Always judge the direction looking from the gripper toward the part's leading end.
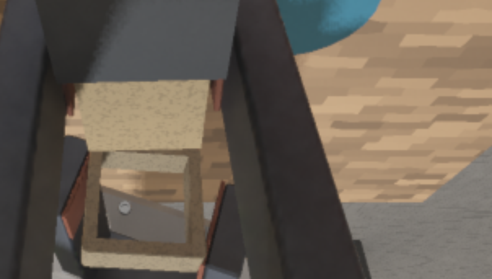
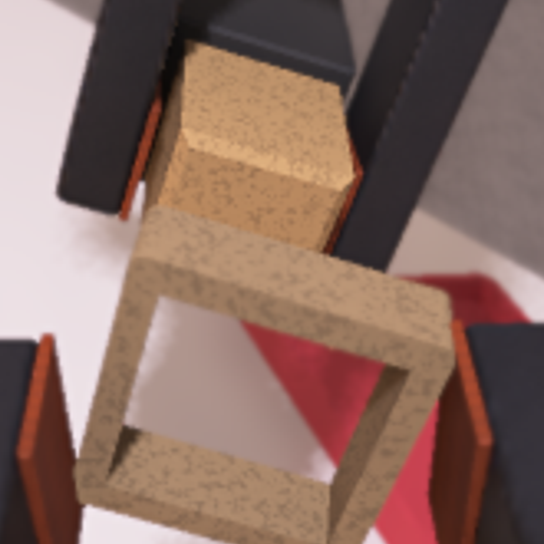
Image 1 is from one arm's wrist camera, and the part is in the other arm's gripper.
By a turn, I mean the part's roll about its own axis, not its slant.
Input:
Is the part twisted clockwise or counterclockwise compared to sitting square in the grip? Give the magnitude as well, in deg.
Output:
18° clockwise

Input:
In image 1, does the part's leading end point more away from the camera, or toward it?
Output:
toward
